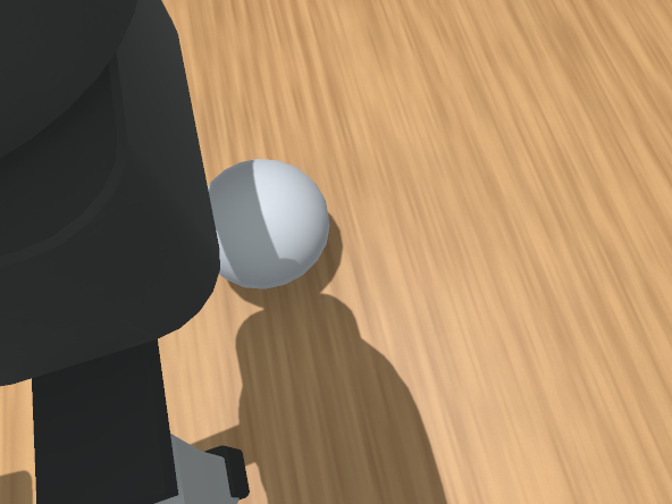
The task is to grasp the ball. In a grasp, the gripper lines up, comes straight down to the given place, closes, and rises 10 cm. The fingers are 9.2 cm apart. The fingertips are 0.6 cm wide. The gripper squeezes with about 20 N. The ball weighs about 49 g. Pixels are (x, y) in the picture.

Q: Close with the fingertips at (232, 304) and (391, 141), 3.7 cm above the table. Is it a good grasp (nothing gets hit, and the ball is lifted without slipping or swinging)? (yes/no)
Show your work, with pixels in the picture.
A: Way in: clear.
The fingers overlap it by 1.0 cm from their tips.
They meet a corner or a slope.
That's too steep for friction to hold.
Answer: no
